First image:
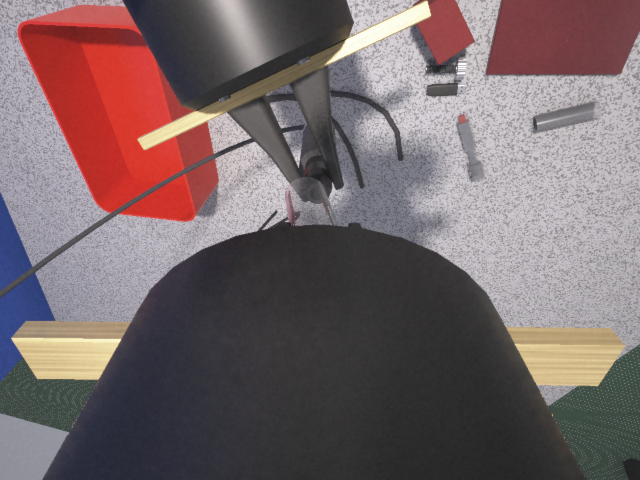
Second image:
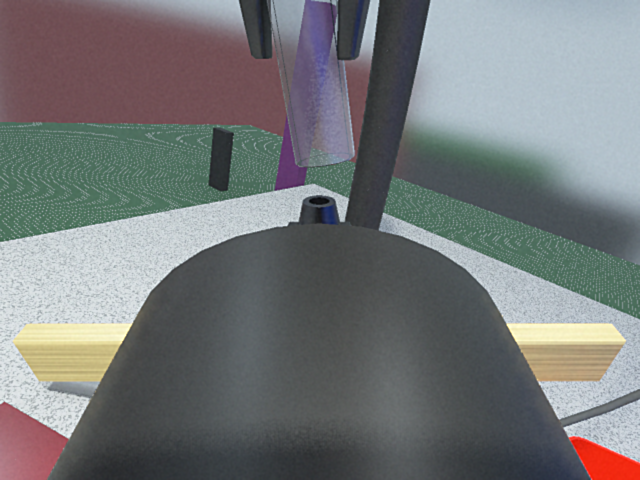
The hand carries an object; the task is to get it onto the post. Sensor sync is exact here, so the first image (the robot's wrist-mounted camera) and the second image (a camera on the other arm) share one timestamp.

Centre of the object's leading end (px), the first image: [305, 195]
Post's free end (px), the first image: [317, 193]
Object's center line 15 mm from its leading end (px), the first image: [310, 213]
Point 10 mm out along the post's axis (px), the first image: [317, 204]
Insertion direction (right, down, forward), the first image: [0.01, -0.56, 0.83]
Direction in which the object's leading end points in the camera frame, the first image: [-0.15, -0.55, 0.82]
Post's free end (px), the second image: [319, 200]
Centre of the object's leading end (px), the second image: [325, 159]
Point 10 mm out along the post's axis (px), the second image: [319, 170]
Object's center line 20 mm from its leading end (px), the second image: [314, 83]
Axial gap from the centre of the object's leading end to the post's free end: 15.7 mm
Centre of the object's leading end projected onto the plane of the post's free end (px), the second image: [324, 211]
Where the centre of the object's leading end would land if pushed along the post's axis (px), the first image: [306, 179]

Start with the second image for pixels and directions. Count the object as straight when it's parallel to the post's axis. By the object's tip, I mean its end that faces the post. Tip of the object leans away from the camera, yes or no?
No

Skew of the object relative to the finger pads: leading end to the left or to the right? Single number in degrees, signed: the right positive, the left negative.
9

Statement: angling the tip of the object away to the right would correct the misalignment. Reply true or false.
false

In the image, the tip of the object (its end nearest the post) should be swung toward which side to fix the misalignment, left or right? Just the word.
left

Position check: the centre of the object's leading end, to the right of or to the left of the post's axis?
Right

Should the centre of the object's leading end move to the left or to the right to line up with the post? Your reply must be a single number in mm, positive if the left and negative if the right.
1.8

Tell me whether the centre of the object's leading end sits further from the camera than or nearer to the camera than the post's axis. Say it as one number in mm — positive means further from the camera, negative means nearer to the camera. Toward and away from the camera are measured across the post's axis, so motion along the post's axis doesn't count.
-8.5

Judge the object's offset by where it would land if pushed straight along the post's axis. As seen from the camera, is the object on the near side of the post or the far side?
near
